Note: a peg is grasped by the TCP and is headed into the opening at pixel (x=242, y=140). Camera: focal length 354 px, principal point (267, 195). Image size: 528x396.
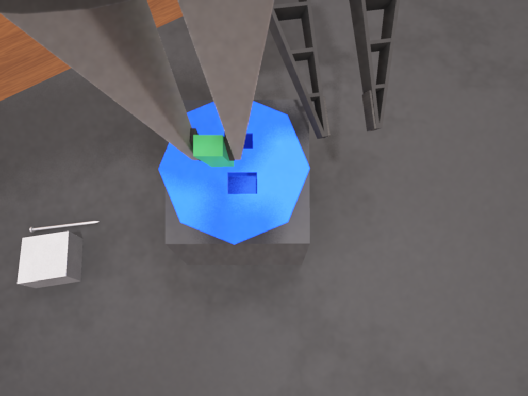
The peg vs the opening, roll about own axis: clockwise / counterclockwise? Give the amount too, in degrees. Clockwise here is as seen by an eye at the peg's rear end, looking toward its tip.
0.0°
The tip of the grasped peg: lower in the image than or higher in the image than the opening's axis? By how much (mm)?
11.6 mm lower
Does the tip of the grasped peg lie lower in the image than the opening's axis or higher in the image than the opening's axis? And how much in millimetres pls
11.6 mm lower
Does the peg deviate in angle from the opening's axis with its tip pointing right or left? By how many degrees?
0.0°
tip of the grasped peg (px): (222, 158)
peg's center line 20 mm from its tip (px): (216, 153)
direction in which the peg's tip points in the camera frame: [0.01, 0.02, 1.00]
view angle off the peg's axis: 10.4°
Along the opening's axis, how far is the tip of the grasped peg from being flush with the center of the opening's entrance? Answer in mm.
Unclear when looking along the axis: about 2 to 22 mm. A look from the side would help.
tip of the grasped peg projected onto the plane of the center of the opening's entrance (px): (226, 162)
